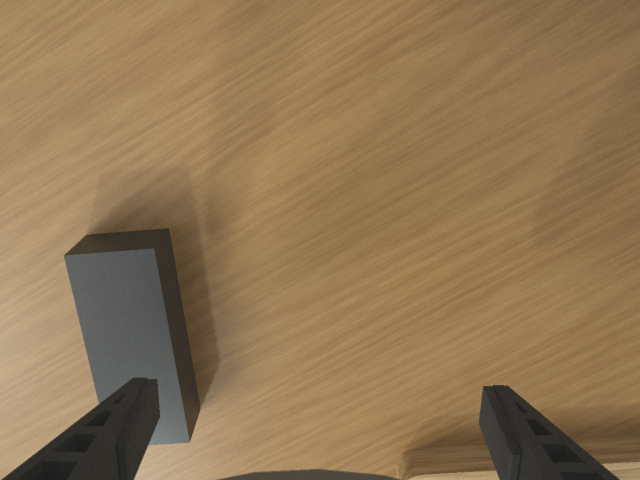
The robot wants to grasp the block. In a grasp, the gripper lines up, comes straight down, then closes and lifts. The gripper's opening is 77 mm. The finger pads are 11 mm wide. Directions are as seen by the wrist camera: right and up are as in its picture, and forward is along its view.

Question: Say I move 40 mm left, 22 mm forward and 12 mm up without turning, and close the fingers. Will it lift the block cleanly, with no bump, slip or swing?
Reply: Yes

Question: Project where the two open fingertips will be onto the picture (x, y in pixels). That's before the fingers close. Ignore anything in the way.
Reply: [34, 335] and [314, 340]

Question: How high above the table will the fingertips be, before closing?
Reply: 8 mm

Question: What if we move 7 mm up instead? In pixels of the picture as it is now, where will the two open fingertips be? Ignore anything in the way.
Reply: [159, 366] and [480, 373]

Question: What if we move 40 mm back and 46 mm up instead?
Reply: [101, 194] and [538, 203]
